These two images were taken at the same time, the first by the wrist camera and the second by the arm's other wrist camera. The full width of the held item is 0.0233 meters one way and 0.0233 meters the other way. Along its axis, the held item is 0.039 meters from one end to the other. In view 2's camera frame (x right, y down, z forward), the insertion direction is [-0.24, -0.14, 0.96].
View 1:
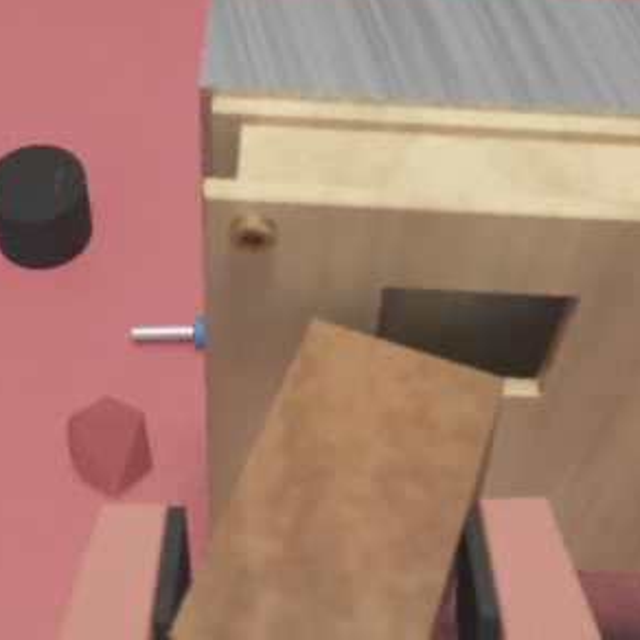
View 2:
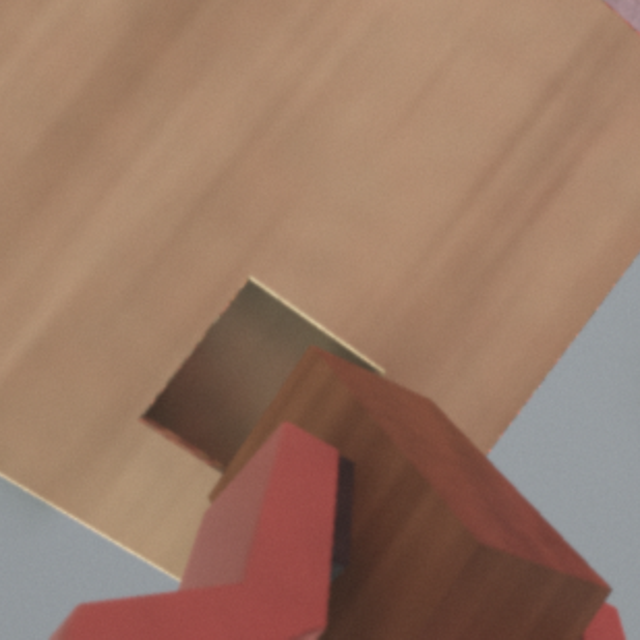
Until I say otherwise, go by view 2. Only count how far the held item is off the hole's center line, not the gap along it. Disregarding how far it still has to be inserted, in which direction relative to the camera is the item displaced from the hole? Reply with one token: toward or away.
away

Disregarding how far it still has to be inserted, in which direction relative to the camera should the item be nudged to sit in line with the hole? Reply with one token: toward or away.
toward

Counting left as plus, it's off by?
-5 mm

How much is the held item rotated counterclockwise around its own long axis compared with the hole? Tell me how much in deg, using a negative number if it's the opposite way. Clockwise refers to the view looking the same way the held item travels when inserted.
4.7

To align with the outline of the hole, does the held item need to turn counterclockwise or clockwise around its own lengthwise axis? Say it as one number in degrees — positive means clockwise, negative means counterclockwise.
4.7

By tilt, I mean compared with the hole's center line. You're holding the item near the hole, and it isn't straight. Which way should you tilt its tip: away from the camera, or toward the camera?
away

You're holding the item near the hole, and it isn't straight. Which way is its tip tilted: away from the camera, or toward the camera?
toward
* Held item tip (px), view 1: [402, 400]
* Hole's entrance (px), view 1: [465, 345]
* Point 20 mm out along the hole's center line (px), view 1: [479, 497]
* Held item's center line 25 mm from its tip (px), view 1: [332, 592]
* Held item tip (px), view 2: [324, 445]
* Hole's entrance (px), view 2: [264, 395]
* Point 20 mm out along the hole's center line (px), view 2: [285, 457]
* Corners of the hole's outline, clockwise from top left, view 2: [249, 279], [382, 372], [279, 507], [141, 419]
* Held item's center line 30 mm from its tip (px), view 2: [443, 602]
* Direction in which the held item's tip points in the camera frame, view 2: [-0.48, -0.34, 0.81]
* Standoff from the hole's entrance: 8 mm
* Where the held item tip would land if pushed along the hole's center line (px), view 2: [314, 422]
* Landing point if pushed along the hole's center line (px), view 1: [400, 345]
